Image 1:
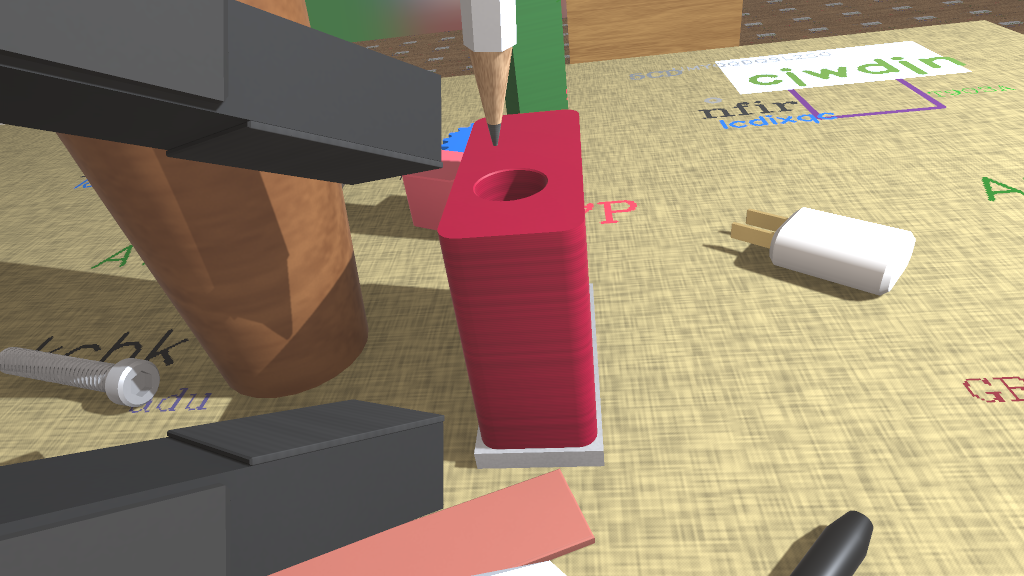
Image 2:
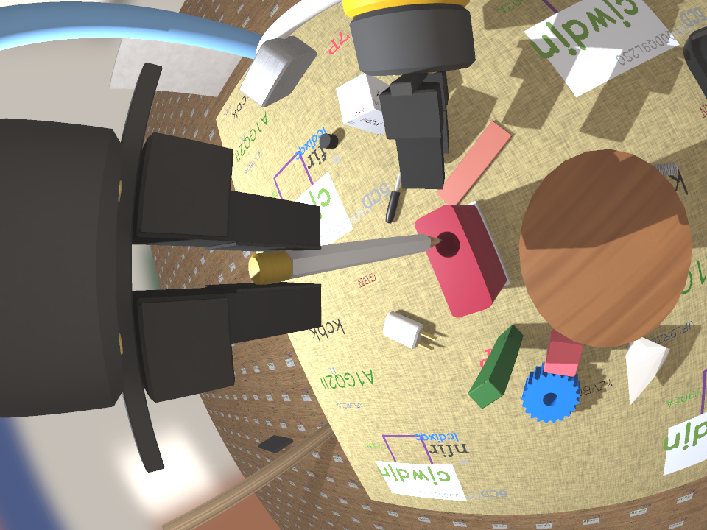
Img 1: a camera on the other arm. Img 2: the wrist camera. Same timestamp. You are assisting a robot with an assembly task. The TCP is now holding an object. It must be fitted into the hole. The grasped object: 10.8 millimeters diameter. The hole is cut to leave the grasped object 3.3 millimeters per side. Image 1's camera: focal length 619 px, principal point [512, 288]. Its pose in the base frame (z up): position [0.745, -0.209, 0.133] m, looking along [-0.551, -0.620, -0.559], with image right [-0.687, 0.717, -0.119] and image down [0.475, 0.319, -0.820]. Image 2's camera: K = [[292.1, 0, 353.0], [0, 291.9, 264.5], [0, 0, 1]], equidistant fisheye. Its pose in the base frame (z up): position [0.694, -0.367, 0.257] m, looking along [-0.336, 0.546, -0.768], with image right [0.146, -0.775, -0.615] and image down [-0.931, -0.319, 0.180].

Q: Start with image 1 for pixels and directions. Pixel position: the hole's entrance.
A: [510, 183]
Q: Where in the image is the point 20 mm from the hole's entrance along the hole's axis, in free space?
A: [499, 100]
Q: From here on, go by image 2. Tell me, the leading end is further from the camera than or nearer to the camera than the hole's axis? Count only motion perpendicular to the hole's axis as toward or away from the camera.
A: Nearer
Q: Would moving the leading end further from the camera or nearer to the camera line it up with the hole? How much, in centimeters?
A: Further, 0.13 cm
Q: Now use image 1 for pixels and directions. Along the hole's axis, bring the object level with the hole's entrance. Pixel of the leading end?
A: [501, 191]
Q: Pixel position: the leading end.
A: [495, 145]
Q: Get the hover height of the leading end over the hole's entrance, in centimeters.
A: 1.14 cm
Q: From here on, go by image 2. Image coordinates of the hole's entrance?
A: [447, 244]
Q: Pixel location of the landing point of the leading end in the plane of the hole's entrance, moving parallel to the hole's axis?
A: [447, 238]
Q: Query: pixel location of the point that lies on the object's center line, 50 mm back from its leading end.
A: [394, 247]
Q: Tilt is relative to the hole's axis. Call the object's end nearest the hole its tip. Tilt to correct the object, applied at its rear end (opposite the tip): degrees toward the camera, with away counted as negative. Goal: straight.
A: 6°
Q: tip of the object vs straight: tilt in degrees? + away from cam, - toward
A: -6°
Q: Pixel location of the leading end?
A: [441, 240]
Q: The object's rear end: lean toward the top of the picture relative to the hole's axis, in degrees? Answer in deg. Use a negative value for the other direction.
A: 4
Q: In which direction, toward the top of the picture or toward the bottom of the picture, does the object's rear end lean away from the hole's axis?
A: Up
